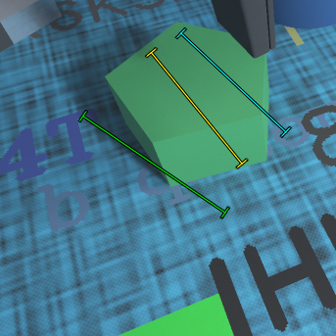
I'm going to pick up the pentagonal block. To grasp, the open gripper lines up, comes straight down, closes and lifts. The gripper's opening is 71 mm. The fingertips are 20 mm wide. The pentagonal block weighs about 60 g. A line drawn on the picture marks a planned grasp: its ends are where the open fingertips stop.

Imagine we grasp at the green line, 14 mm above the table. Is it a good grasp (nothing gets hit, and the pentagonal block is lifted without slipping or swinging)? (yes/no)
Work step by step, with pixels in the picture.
Open fingertips: [82, 116] and [225, 212]
Way in: clear.
The fingers overlap it by 14 mm from their tips.
They only catch its edge, so the first finger pushes it aside.
Answer: no
